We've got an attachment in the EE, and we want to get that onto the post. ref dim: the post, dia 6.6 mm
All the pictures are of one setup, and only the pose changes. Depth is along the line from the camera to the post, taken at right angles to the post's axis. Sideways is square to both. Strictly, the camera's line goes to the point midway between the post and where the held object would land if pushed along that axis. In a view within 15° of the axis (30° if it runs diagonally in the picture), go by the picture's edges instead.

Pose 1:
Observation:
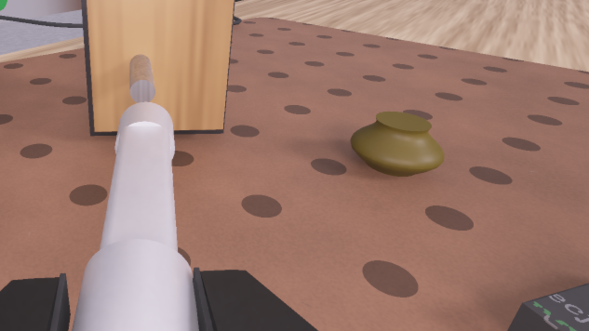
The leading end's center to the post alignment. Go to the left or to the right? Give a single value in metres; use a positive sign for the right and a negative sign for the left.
-0.0001
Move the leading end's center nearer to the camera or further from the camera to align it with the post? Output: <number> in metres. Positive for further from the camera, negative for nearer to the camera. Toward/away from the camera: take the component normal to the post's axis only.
0.0002
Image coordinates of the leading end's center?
(146, 126)

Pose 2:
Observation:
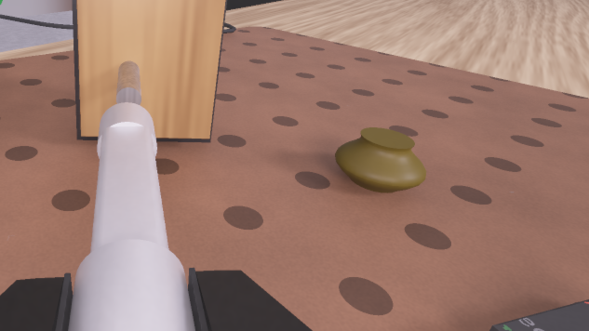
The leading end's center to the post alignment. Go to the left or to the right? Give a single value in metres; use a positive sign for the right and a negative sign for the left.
0.0004
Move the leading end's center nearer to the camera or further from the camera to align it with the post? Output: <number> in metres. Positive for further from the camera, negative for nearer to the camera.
0.0017
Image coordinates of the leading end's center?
(126, 126)

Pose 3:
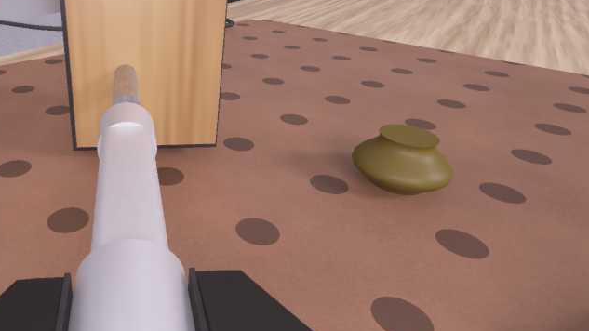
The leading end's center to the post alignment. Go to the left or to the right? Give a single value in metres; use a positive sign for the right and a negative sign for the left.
0.0000
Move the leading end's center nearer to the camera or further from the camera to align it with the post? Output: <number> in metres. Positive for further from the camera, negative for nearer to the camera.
0.0000
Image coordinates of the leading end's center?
(126, 126)

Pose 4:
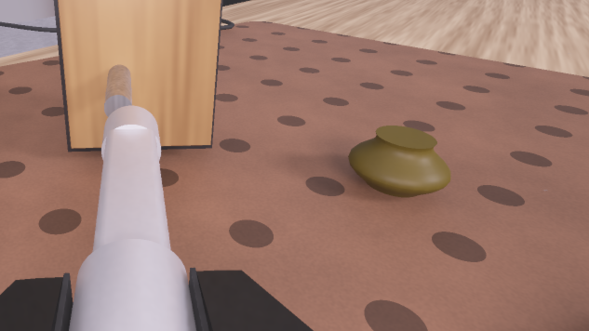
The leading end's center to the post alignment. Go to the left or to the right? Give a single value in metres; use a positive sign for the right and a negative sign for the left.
-0.0029
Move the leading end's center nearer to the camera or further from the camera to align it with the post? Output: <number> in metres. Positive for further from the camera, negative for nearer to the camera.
-0.0010
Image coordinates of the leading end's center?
(131, 130)

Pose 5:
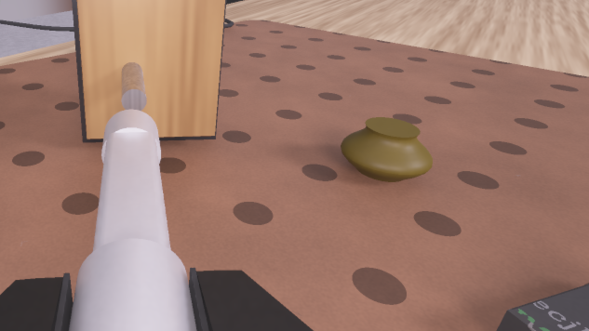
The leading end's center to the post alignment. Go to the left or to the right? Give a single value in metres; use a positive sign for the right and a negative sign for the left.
0.0011
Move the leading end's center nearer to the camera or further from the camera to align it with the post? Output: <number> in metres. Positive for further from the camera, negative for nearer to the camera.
0.0008
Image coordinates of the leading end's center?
(131, 133)

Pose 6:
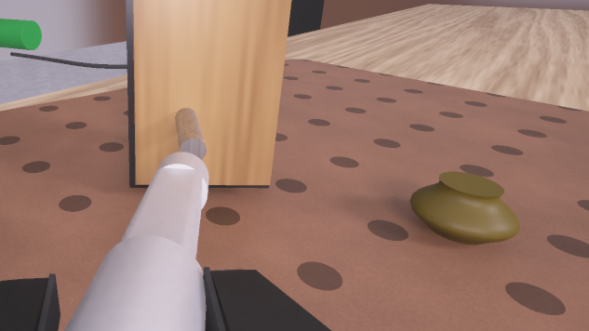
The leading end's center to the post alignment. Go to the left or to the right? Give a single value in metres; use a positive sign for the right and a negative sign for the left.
0.0035
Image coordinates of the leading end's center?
(182, 176)

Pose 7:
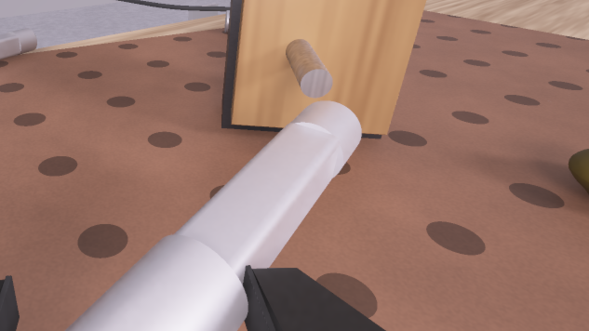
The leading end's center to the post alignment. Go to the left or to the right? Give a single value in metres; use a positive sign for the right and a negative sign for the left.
0.0018
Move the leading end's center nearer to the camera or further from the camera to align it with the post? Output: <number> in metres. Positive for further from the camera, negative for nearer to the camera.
-0.0027
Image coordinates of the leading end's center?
(329, 128)

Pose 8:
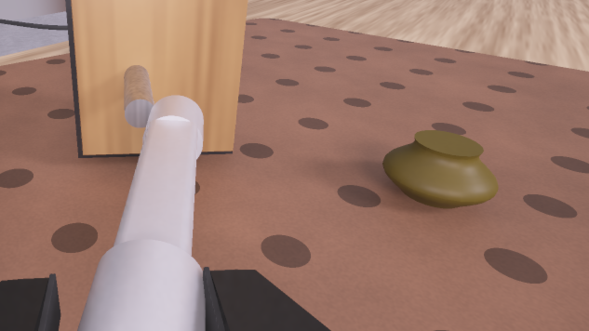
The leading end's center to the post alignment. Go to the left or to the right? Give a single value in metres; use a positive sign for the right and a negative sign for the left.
-0.0072
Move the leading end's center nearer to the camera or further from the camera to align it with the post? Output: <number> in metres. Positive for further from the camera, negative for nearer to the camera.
-0.0025
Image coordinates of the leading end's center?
(176, 119)
